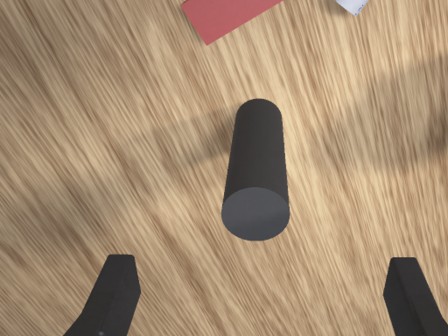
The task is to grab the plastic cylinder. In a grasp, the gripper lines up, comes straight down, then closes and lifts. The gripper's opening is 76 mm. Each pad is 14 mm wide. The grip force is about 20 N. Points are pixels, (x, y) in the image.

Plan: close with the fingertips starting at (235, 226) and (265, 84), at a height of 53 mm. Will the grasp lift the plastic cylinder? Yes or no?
Yes
